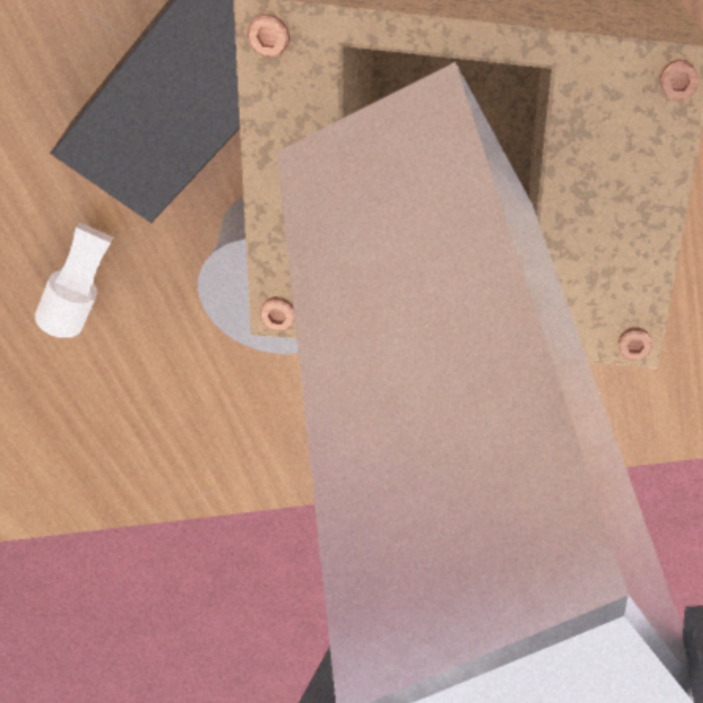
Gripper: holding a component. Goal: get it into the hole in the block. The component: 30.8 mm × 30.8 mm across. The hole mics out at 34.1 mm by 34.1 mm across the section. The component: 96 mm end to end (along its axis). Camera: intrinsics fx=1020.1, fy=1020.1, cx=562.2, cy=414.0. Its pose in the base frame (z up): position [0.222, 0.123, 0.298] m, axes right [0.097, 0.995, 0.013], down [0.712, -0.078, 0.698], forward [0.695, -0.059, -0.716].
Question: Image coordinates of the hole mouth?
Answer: (442, 160)
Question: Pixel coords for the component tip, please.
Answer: (410, 175)
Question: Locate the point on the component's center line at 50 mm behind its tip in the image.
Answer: (465, 399)
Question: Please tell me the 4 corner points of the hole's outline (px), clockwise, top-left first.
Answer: (342, 47), (551, 69), (531, 261), (342, 244)
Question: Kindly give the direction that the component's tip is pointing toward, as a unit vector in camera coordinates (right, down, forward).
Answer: [-0.24, -0.74, 0.62]
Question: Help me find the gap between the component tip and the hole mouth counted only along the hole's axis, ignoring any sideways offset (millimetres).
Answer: 8.7 mm
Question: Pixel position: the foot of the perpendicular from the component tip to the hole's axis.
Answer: (439, 176)
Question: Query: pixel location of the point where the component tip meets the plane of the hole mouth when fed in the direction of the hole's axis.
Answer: (415, 159)
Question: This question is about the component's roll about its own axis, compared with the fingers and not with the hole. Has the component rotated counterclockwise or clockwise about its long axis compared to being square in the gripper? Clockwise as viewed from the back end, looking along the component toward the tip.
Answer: Counterclockwise
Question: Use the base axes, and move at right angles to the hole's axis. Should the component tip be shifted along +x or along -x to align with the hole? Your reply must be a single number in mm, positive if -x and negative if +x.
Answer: -0.8
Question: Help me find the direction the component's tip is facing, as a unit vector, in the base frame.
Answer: [-0.12, -0.21, -0.97]
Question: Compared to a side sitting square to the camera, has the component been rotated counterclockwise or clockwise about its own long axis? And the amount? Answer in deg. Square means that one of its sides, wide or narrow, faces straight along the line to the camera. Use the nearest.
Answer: Counterclockwise, 16°
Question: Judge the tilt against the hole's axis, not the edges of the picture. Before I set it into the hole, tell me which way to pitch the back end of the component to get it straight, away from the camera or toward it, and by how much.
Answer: Toward the camera by 15°
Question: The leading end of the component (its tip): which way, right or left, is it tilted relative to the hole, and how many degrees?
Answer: Left, 16°
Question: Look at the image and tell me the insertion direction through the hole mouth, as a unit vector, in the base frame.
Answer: [0.22, -0.05, -0.97]
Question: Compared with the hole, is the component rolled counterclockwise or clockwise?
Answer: Counterclockwise
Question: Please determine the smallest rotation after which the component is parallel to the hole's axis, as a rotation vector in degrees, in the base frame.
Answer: [10, -19, 3]
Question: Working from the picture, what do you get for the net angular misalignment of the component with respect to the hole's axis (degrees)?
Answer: 22°
